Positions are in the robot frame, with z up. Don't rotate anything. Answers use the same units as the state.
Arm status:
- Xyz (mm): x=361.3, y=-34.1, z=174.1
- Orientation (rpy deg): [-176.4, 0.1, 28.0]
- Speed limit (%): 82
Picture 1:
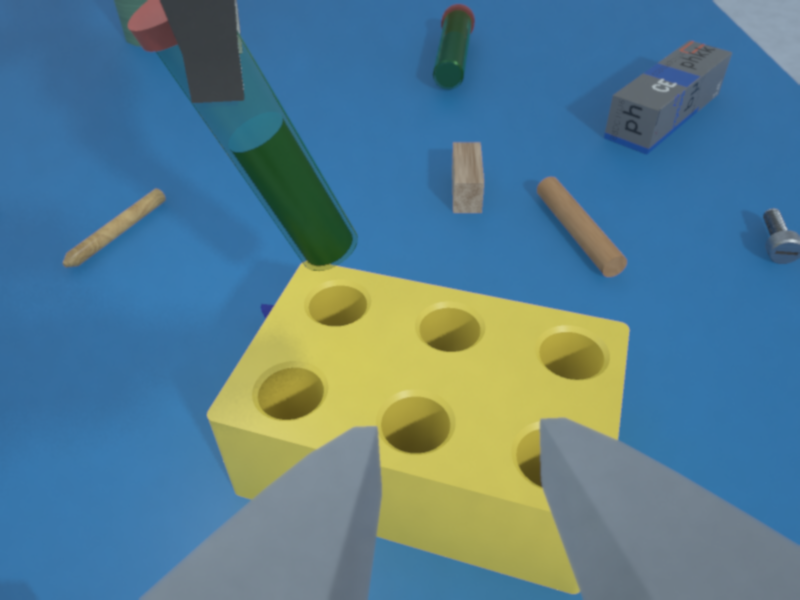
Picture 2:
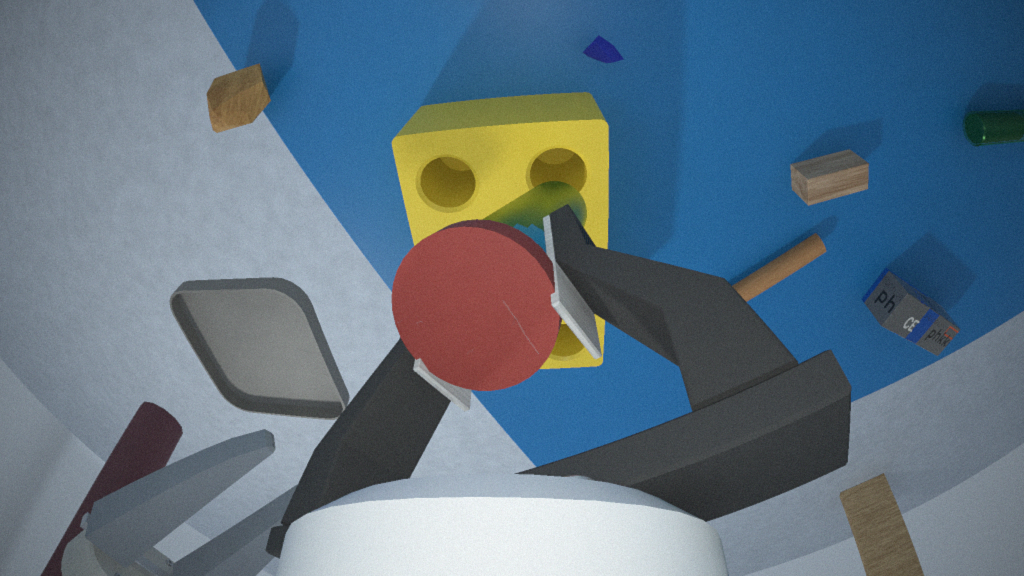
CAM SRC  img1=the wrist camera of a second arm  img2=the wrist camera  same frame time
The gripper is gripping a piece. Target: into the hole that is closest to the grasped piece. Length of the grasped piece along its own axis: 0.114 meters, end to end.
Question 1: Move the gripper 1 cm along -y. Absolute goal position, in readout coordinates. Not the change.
x=361.3, y=-44.1, z=174.1
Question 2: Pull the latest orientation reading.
[-176.4, 0.1, 28.0]
